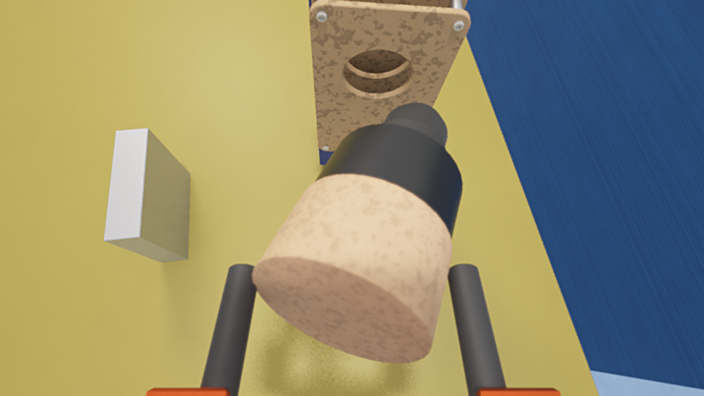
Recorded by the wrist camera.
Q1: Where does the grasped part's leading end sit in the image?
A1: (418, 123)
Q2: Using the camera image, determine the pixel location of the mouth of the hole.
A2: (377, 76)
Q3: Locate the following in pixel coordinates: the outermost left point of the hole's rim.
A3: (343, 79)
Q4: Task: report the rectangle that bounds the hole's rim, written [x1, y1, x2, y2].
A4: [343, 51, 411, 97]
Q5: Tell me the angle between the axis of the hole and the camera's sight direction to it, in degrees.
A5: 50
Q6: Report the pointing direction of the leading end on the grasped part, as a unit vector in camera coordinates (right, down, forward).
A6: [0.35, -0.69, 0.63]
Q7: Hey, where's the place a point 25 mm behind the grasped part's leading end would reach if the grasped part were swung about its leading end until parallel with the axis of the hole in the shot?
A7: (421, 168)
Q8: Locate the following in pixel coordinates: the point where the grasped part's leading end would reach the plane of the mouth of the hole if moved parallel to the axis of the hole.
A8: (416, 80)
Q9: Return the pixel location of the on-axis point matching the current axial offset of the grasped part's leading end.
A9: (377, 119)
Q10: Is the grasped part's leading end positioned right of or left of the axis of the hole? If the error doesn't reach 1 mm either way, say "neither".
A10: right
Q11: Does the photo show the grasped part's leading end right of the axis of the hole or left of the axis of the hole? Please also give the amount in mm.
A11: 20.2 mm right
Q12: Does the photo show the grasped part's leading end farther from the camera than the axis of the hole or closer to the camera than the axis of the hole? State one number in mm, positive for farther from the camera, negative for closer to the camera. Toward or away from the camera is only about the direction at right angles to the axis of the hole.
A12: 5.6
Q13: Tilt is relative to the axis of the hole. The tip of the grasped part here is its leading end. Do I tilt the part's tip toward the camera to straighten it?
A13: Yes.
